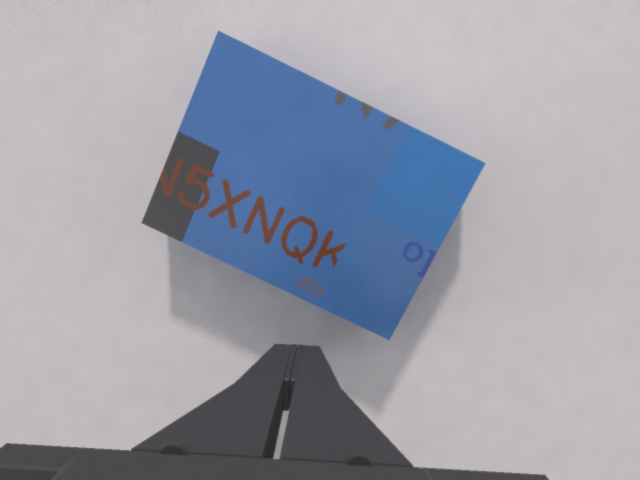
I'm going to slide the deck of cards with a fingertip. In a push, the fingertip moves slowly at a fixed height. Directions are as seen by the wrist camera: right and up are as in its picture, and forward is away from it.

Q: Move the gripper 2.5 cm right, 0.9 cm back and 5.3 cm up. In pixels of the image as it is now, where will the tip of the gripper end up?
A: [369, 207]

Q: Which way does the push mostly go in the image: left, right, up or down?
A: up

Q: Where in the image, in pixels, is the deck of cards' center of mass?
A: [310, 193]

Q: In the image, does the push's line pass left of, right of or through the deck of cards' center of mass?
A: Right of it

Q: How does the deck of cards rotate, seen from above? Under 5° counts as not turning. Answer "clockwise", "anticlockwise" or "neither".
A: anticlockwise
